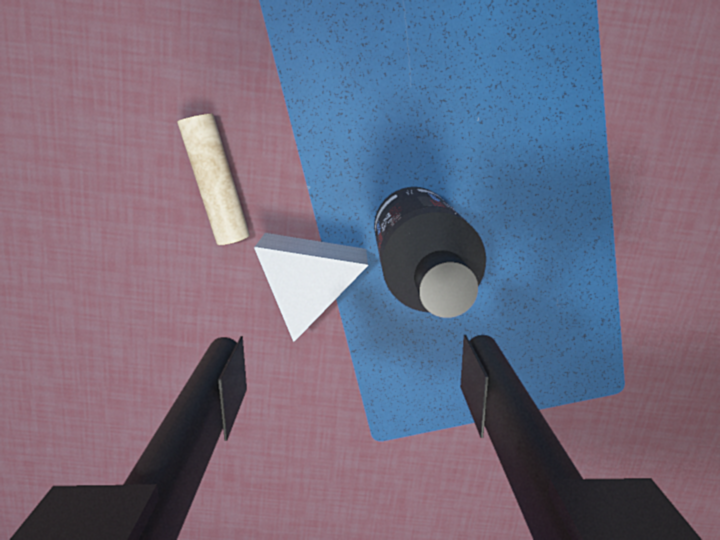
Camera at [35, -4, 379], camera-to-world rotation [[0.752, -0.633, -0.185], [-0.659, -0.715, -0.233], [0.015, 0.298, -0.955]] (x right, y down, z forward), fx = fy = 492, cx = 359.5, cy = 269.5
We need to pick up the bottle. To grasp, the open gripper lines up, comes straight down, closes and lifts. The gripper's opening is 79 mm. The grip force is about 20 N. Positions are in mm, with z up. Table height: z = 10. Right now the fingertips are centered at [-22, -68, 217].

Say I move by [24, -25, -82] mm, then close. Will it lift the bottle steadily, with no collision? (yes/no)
yes

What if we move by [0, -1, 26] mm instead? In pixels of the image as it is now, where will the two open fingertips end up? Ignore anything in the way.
[230, 404] and [481, 401]

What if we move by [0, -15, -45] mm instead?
[288, 338] and [460, 336]

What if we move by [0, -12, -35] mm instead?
[281, 342] and [461, 341]

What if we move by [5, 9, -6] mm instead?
[242, 330] and [454, 328]

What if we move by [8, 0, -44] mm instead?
[279, 304] and [455, 303]

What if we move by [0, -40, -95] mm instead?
[330, 330] and [469, 329]

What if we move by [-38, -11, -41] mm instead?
[223, 385] and [394, 384]

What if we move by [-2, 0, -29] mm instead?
[255, 333] and [442, 331]
